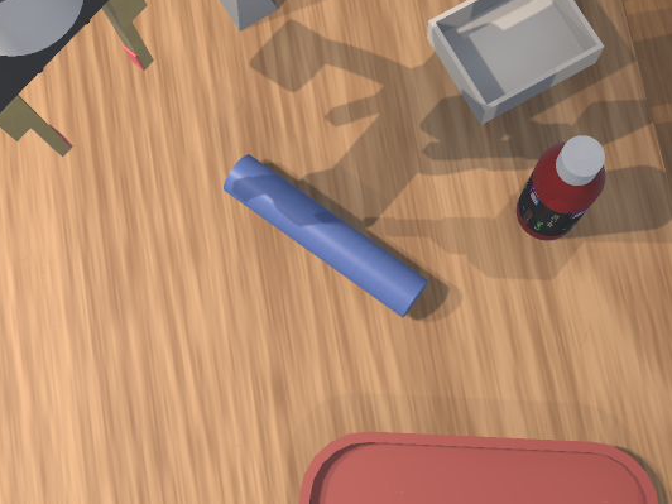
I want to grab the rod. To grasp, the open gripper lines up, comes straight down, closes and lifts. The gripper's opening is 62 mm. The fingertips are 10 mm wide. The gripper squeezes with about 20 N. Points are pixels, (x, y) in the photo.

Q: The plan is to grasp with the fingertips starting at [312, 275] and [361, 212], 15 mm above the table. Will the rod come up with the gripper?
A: Yes.
